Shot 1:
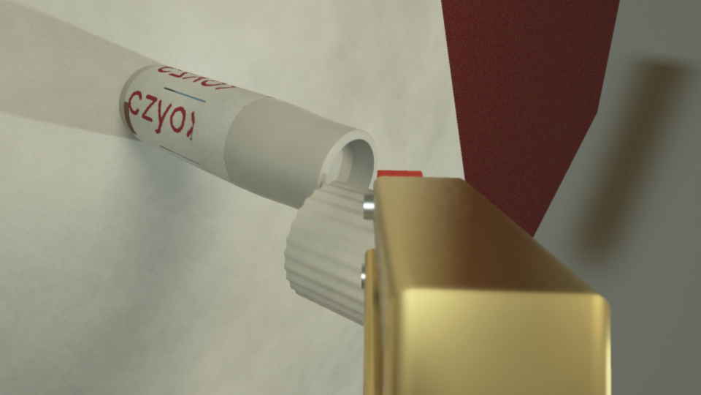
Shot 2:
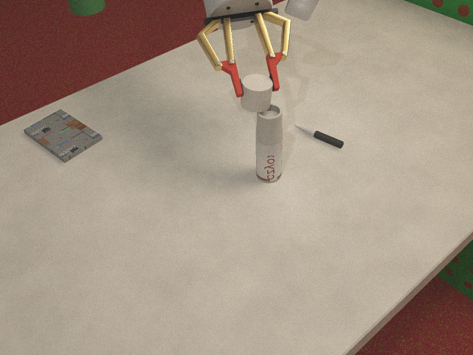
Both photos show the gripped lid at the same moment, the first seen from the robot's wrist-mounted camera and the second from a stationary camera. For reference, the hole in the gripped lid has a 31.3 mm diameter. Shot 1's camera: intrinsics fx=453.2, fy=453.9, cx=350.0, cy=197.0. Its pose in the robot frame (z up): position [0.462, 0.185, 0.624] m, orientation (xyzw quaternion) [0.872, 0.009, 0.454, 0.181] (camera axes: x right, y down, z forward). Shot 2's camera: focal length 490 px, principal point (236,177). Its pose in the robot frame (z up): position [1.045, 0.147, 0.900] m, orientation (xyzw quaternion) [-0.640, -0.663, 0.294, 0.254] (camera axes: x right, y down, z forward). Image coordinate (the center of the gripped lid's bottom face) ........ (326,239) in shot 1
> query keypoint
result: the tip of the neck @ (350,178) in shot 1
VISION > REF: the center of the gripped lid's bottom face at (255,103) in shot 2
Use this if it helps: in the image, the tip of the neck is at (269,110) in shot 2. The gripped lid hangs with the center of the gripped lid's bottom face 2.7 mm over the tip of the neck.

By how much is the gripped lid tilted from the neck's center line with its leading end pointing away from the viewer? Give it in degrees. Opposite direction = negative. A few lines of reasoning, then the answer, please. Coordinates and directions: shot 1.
Leading end at (326,239)
10 mm back along its center line: (353,249)
If it were straight, that would be at (353,252)
The difference has a component of 0.8 px toward the viewer
At about 1.68 px/mm, that's 0.8 / 1.68 = 0.5 mm
Its back end leans asin(0.5 / 10) = 3° that way, so its leading end points away from the viewer
Answer: 3
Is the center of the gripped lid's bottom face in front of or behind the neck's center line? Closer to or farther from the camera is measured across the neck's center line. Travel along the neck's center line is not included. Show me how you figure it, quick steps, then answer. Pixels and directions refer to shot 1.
Shot 1: leading end at (326,239), neck at (350,178)
Shot 2: leading end at (255,103), neck at (269,110)
Let g be the gap along the axis, d the offset away from shot 1's camera, and s the offset downward in shot 1
s ≈ 19.8 mm
In shot 1 it looks -0.2 mm out along the axis: 0.84 g + 0.53 d - 0.04 s = -0.2
In shot 2 it looks 8.5 mm out along the axis: 0.8 g - 0.55 d + 0.24 s = 8.5
Solving: g = 2.6 mm, d = -3.0 mm
Answer: In front
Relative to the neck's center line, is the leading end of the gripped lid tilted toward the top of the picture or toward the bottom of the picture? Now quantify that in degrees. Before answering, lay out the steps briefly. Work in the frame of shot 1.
Leading end at (326,239)
10 mm back along its center line: (353,249)
If it were straight, that would be at (353,252)
The difference has a component of 2.9 px toward the top of the picture
At about 3.51 px/mm, that's 2.9 / 3.51 = 0.8 mm
Its back end leans asin(0.8 / 10) = 5° that way, so its leading end points toward the bottom of the picture
Answer: 5 degrees down
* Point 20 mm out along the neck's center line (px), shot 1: (405,199)
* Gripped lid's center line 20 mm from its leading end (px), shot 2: (256,89)
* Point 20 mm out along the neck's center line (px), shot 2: (269,96)
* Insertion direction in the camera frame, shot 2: [0.04, 0.71, 0.70]
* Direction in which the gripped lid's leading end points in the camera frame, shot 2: [-0.06, 0.72, 0.70]
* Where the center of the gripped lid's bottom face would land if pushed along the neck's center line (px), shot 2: (255,105)
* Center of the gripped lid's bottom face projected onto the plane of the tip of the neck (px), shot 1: (319,236)
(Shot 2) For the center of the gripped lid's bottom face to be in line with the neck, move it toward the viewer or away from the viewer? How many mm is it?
10.8 mm toward
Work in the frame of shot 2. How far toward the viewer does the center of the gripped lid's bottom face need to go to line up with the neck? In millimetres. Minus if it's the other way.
10.8
